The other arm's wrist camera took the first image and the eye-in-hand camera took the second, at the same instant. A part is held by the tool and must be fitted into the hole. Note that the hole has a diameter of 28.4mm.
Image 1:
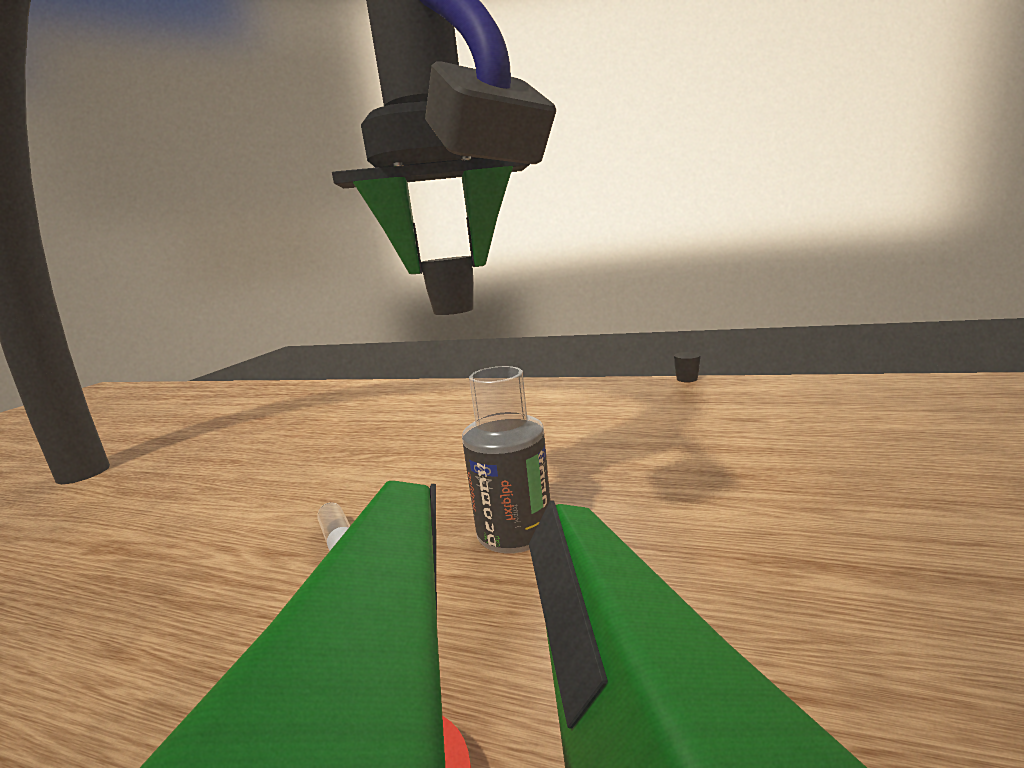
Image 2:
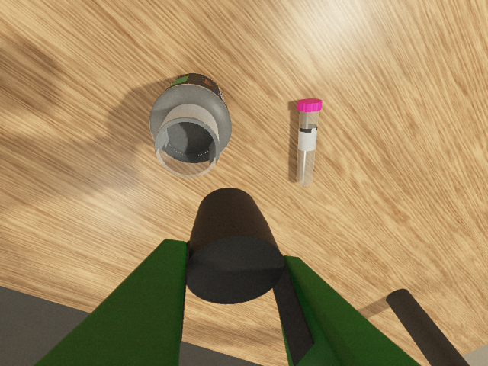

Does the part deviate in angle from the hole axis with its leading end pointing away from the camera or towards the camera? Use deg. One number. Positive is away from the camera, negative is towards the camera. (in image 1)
0

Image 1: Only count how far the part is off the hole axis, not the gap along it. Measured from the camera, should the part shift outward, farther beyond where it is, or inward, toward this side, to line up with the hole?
Inward

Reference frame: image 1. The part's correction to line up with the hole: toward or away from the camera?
Toward
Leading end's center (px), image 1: (453, 311)
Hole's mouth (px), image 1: (495, 373)
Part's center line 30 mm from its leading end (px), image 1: (446, 258)
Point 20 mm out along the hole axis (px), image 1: (491, 341)
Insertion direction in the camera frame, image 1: [0.11, 0.95, 0.30]
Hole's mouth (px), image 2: (187, 149)
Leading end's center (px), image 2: (227, 212)
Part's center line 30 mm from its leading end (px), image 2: (235, 273)
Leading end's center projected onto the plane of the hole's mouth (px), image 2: (222, 168)
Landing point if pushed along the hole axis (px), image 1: (463, 375)
